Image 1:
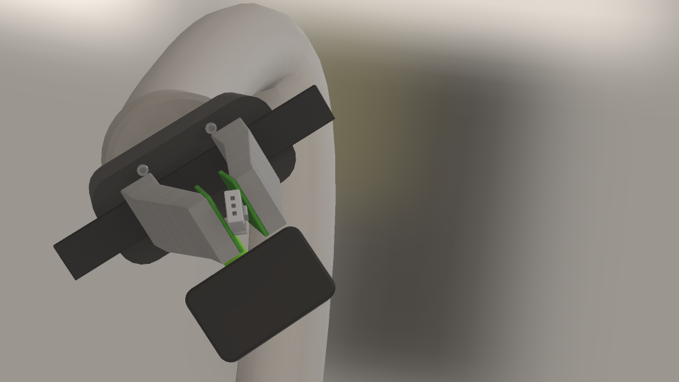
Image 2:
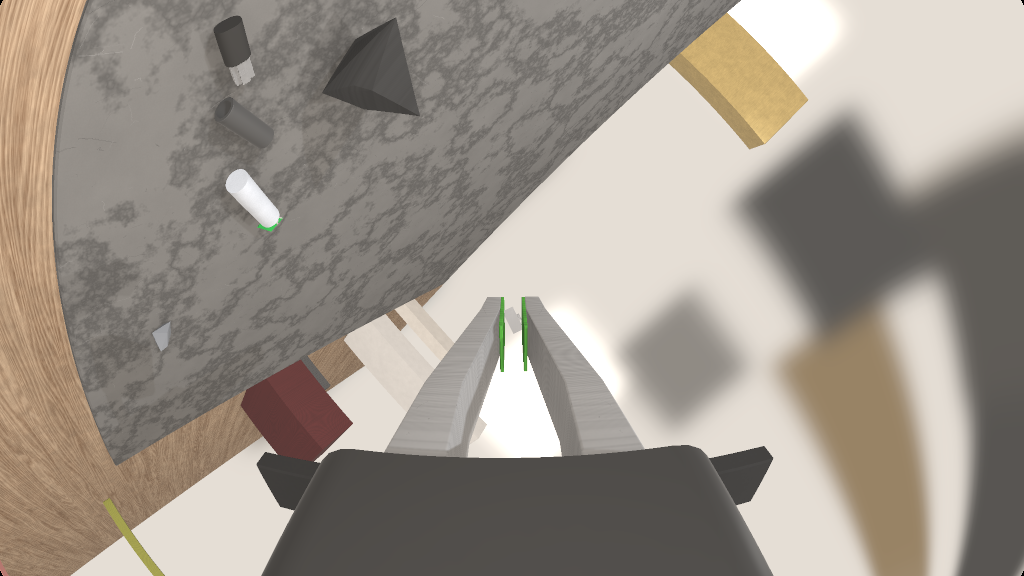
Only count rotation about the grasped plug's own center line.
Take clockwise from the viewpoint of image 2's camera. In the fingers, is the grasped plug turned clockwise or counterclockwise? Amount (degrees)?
25 degrees counterclockwise

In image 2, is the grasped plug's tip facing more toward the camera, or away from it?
Away

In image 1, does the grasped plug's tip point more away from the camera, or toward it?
Toward

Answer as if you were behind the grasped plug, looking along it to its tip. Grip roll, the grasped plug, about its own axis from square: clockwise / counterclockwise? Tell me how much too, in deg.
25 degrees counterclockwise
